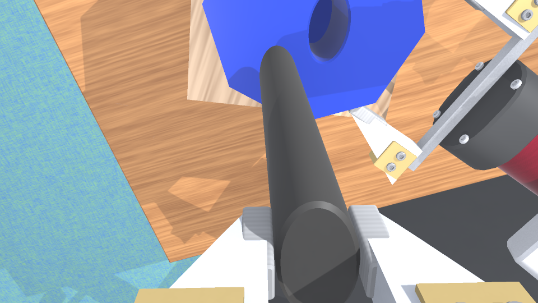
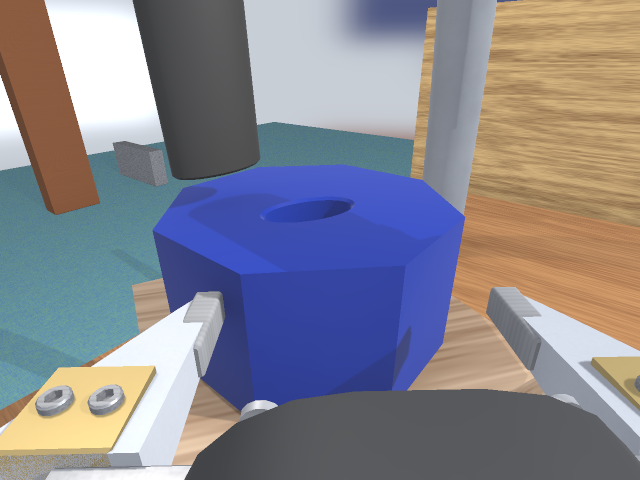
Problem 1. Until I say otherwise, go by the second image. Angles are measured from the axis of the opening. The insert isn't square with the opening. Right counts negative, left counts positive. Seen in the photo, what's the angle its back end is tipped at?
1.8°
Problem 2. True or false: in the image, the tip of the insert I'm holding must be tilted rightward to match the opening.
False
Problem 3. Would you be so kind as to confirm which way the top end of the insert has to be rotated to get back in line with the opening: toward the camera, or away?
Away
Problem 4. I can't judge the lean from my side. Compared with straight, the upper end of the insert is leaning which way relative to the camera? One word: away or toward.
toward
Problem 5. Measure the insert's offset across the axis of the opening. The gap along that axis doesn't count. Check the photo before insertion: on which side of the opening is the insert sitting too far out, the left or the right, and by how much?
The left, 28.9 mm
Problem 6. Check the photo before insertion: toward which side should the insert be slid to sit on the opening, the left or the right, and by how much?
The right, 28.9 mm
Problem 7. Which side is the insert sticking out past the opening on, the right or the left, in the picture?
left
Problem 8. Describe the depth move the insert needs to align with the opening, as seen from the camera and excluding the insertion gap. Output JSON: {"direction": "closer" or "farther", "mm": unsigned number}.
{"direction": "closer", "mm": 11.8}
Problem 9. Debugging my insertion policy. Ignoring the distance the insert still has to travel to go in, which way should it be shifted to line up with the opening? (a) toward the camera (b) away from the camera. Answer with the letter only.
a
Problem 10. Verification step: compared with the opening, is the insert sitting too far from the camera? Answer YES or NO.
YES
